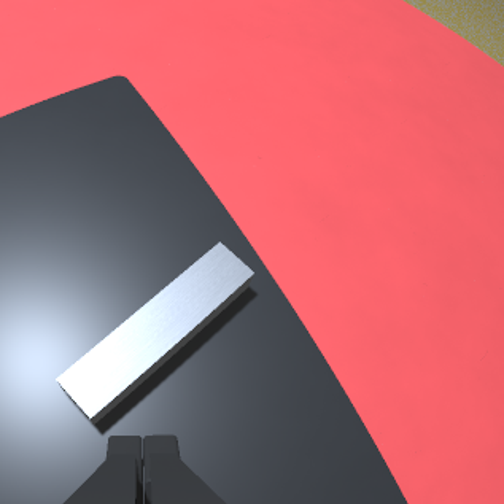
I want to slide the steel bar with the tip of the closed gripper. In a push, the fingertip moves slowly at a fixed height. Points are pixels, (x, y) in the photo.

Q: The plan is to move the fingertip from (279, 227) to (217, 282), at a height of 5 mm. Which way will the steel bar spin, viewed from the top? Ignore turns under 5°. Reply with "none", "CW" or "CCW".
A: none
